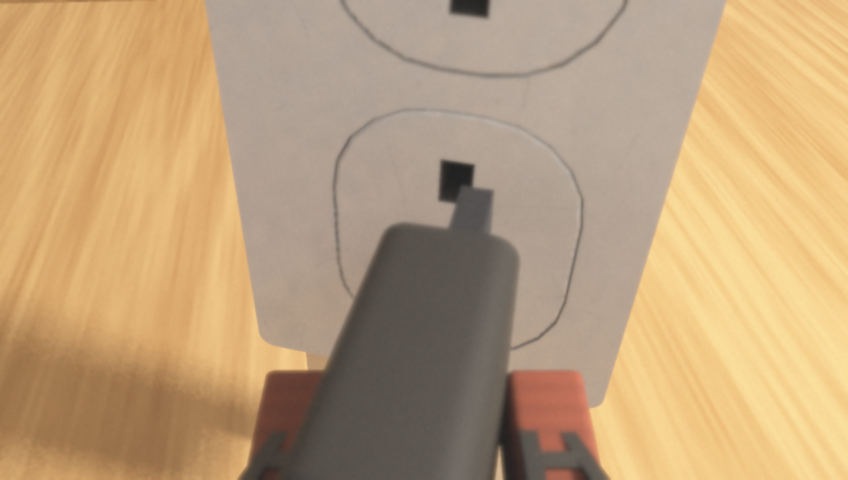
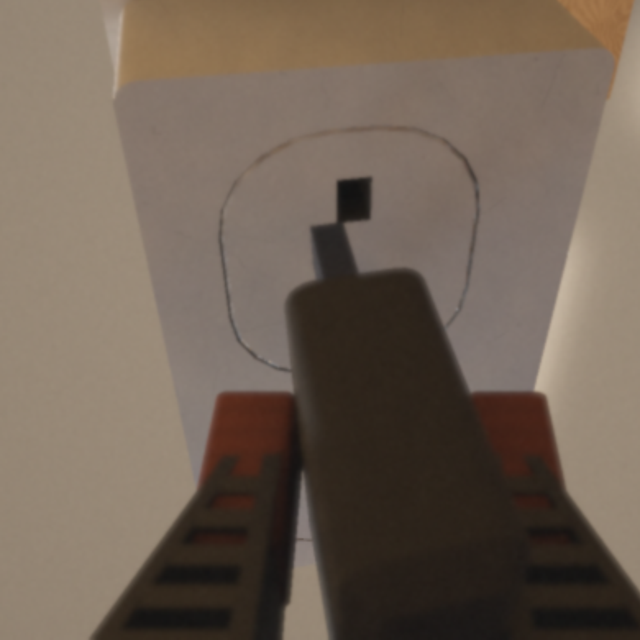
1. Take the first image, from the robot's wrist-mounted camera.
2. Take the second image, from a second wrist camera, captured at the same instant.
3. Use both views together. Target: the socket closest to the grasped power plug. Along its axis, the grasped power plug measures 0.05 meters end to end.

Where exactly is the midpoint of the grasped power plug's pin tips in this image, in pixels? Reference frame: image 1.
x=473, y=271
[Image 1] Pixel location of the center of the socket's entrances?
x=451, y=246
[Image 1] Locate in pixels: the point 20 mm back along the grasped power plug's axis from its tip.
x=443, y=386
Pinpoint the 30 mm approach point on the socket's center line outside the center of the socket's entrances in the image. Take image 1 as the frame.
x=399, y=414
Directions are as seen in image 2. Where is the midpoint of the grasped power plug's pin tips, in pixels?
x=330, y=306
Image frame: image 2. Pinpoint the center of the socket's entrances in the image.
x=353, y=265
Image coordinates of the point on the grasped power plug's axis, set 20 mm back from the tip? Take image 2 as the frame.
x=361, y=427
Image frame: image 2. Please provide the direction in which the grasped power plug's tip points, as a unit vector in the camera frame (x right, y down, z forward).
[-0.22, -0.63, 0.74]
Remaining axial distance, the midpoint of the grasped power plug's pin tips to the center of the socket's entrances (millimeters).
6.0 mm
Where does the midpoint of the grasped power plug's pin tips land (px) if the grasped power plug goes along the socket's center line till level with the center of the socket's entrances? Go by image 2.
x=323, y=276
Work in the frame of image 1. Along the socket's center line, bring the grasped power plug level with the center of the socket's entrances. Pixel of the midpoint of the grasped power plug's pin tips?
x=480, y=243
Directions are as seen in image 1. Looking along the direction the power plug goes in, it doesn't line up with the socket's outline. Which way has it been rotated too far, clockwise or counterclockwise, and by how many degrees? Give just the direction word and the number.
counterclockwise 2
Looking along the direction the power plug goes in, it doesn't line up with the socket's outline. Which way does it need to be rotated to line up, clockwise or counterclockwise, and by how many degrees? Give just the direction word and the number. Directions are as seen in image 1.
clockwise 2
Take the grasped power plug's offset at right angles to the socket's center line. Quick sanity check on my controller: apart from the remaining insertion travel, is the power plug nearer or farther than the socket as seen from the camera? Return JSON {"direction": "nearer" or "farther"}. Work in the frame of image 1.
{"direction": "nearer"}
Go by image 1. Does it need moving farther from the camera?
Yes.
